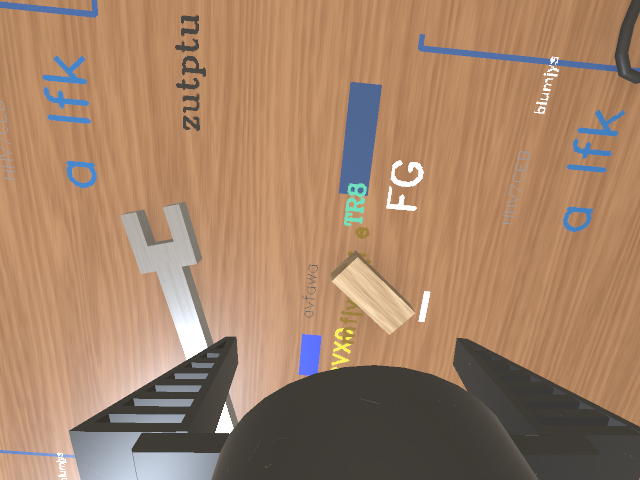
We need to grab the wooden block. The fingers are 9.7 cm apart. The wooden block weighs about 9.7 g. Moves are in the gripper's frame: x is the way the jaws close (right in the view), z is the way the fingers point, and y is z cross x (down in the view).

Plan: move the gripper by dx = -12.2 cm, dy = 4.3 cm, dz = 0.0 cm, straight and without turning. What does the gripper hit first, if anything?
Nothing

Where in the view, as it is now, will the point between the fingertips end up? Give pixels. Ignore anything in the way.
(90, 426)

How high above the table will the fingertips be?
7.4 cm
